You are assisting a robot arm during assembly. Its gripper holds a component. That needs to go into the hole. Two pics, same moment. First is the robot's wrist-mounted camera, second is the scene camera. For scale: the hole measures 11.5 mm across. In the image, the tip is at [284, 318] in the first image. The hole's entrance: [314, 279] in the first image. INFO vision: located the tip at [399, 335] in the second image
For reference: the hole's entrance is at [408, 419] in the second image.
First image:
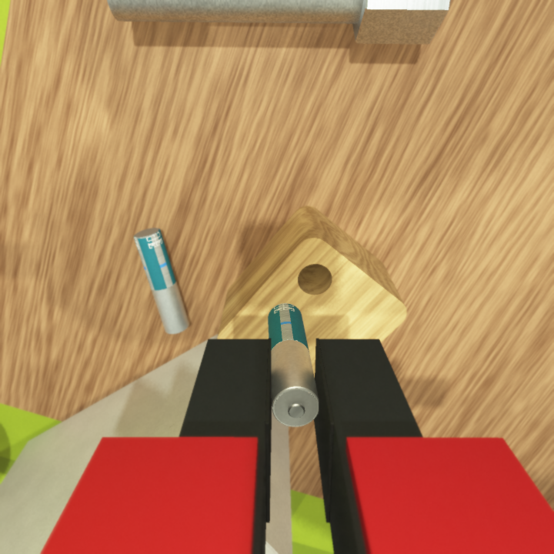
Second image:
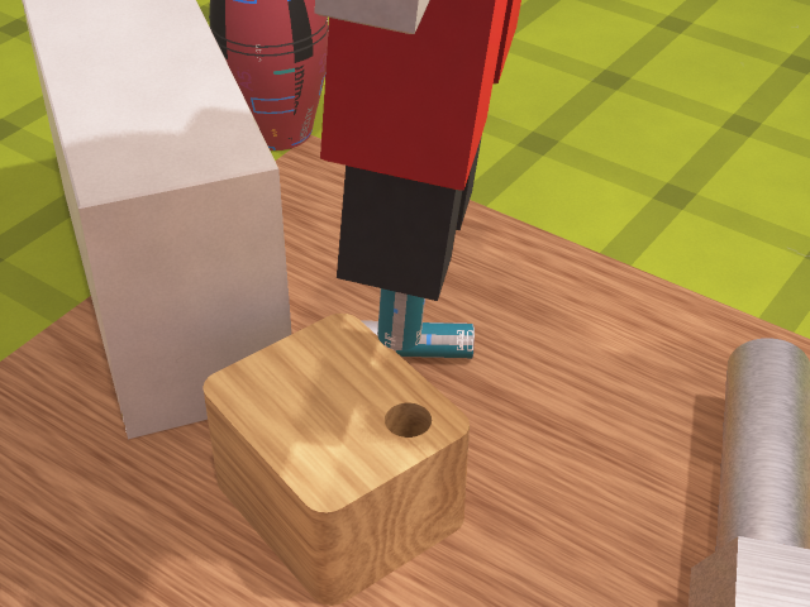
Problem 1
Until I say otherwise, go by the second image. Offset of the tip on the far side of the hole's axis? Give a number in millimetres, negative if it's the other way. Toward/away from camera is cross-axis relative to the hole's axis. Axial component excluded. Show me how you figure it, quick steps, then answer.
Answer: The second image: tip at [399, 335], hole at [408, 419]
The first image: tip at [284, 318], hole at [314, 279]
Let g be the gap along the axis, d the offset away from the second image's camera, and s the offset to the right in the second image
s ≈ -2.3 mm
In the second image it looks 20.1 mm out along the axis: 0.69 g + 0.73 d = 20.1
In the first image it looks -11.0 mm across the axis (right is positive): -1.0 d - 0.04 s = -11.0
Solving: g = 17.4 mm, d = 11.1 mm
Answer: 11.1
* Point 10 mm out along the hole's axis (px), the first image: [317, 293]
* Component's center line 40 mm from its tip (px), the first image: [294, 397]
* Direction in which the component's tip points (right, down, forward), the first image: [-0.03, -0.34, 0.94]
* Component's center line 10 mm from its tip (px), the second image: [401, 306]
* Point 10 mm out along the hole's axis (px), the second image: [408, 390]
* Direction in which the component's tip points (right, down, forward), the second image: [-0.07, 0.71, 0.70]
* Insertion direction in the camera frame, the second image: [0.00, 0.75, 0.66]
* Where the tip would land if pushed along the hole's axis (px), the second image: [399, 387]
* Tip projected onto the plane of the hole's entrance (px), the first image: [284, 291]

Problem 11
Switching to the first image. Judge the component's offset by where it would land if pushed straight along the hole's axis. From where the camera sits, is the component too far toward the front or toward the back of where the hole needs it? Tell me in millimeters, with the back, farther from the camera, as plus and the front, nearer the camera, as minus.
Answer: +3.5 mm

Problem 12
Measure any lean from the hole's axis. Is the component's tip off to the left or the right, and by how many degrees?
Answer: The left, 3°

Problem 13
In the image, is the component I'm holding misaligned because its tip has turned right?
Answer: No
